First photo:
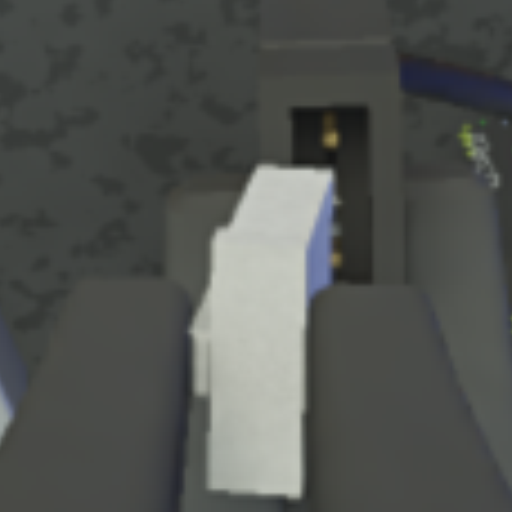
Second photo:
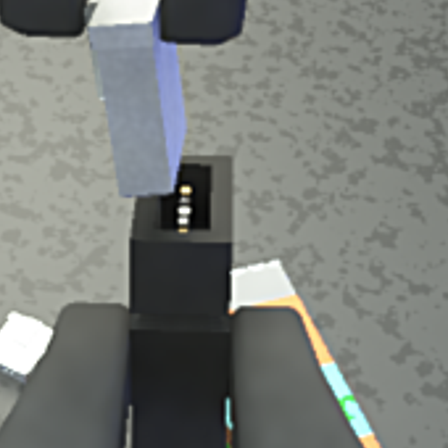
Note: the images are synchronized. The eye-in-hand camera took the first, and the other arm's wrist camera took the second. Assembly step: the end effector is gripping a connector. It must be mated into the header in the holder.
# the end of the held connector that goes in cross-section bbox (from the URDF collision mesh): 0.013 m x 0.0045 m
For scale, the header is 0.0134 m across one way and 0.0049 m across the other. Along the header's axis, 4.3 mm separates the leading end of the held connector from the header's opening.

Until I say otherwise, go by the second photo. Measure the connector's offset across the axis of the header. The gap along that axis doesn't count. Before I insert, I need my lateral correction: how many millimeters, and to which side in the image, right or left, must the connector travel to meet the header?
2.7 mm, right
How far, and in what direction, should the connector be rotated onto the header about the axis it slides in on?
3 degrees counterclockwise
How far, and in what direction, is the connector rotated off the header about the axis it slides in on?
3 degrees clockwise
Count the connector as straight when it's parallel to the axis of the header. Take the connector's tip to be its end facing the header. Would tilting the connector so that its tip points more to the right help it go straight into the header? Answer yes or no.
no
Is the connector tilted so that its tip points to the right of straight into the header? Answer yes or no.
yes
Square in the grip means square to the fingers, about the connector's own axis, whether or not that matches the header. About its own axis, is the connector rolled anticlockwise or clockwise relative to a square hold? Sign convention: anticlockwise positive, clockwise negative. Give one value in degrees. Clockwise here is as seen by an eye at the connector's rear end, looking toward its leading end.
1
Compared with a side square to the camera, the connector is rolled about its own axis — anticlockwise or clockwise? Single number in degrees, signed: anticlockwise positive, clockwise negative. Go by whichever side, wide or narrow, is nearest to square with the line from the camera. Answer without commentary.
-10
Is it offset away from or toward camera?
Toward
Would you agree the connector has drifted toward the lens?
Yes
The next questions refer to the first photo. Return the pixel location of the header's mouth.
[332, 208]
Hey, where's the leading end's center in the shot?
[293, 268]
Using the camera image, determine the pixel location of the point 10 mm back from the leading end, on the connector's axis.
[270, 331]
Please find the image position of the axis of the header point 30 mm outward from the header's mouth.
[347, 402]
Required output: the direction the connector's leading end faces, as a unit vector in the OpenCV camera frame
[0.11, -0.26, 0.96]
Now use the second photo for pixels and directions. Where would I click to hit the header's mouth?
[184, 195]
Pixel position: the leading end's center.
[155, 163]
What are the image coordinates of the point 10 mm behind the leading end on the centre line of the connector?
[140, 56]
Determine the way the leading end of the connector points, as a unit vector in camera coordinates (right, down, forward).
[0.11, 0.91, 0.41]
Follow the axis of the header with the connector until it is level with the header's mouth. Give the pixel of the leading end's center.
[154, 206]
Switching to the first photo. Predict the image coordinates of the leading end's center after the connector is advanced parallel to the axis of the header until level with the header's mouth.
[292, 245]
